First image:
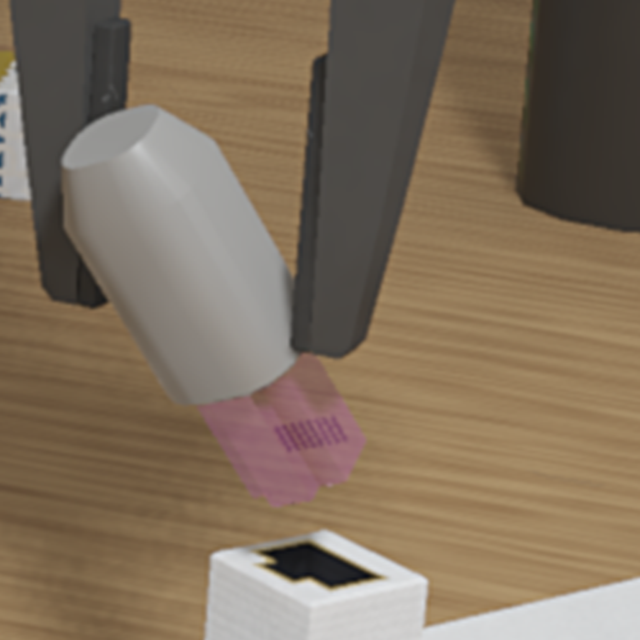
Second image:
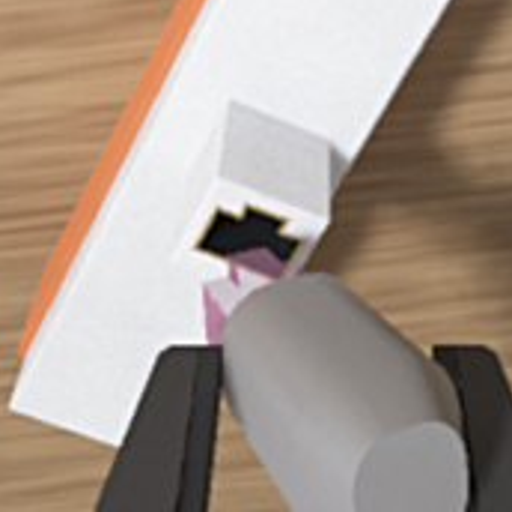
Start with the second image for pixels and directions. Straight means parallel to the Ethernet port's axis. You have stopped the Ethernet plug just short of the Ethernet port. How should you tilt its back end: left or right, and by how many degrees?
Left, 20°

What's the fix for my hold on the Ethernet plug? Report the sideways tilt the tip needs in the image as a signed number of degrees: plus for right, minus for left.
20°

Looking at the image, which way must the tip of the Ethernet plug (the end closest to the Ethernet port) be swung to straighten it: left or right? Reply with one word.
right

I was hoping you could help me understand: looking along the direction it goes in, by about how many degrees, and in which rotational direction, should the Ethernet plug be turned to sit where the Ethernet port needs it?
26° clockwise

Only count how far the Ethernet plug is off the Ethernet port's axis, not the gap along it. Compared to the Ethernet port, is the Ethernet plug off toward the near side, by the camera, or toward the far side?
Toward the near side, 2 mm.

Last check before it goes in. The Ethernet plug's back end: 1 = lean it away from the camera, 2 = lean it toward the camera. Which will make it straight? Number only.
1

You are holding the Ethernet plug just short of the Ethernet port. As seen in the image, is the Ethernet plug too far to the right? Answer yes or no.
Yes
